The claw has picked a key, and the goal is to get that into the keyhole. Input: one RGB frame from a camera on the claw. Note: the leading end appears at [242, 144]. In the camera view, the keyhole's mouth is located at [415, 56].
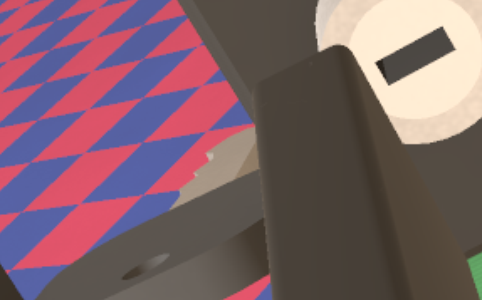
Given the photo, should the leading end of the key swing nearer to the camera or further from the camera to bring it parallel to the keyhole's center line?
nearer
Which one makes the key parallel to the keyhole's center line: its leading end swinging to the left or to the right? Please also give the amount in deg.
left, 7°
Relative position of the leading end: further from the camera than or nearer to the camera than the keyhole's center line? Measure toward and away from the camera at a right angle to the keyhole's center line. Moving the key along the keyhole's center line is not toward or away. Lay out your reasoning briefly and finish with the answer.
Leading end at [242, 144], keyhole at [415, 56]
Gap along the axis ≈ 0.5 mm
Pushed straight in, it lands at [242, 143]
Its miss has a component of 63.4 px further from the camera
Scale that way ≈ 9.37 px/mm
Offset = 63.4 / 9.37 = 6.8 mm
=> further
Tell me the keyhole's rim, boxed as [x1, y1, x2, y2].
[374, 25, 456, 85]
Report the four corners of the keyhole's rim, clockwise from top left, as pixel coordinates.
[374, 62], [442, 25], [456, 49], [388, 85]
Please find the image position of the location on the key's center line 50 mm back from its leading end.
[150, 298]
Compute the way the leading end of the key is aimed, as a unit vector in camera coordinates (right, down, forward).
[0.17, -0.14, 0.97]
